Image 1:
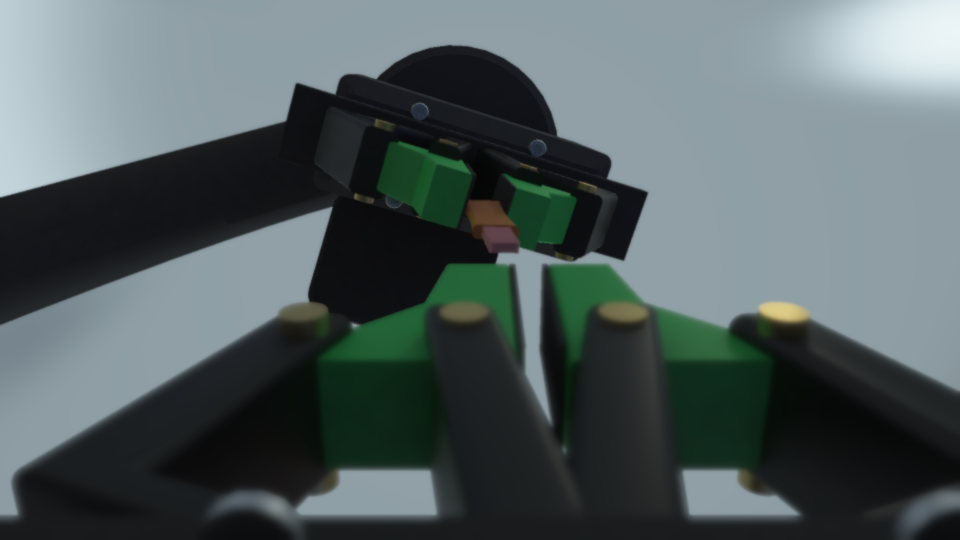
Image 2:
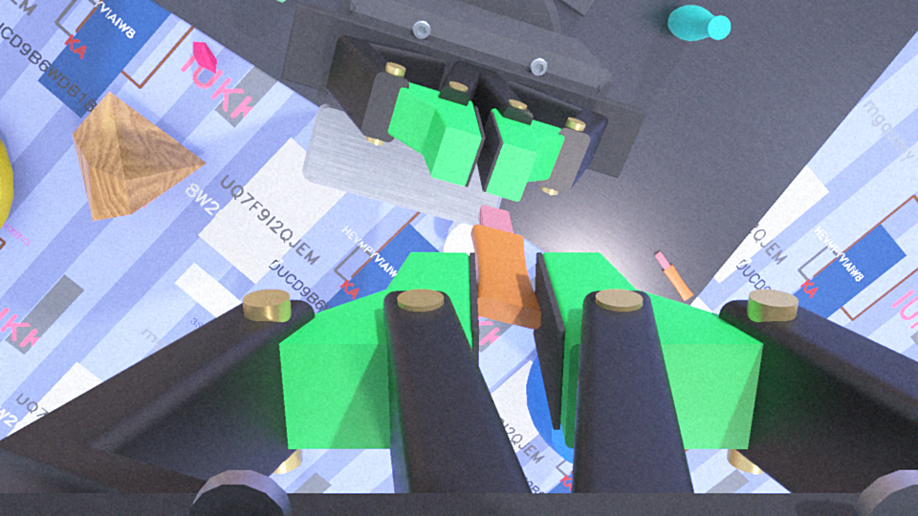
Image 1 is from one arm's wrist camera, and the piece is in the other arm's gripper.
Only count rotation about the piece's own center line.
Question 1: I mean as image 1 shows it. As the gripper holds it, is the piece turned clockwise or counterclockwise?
Counterclockwise
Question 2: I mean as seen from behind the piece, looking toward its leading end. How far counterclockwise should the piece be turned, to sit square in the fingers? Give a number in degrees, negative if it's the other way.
+15.2
